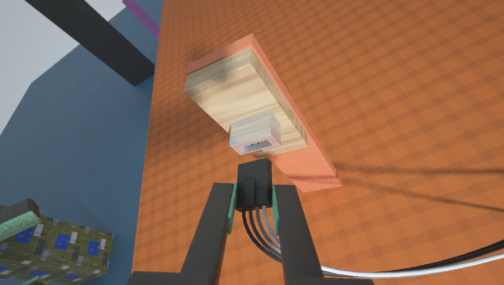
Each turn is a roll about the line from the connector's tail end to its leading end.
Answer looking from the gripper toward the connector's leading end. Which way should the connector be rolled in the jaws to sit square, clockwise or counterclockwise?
clockwise

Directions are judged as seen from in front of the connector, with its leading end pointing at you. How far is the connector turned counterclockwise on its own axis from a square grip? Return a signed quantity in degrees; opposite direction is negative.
-29

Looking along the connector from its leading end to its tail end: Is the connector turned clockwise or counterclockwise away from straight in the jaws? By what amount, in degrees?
clockwise, 29°

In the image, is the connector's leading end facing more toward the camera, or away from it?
away

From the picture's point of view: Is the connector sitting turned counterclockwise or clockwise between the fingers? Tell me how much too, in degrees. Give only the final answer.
counterclockwise, 29°
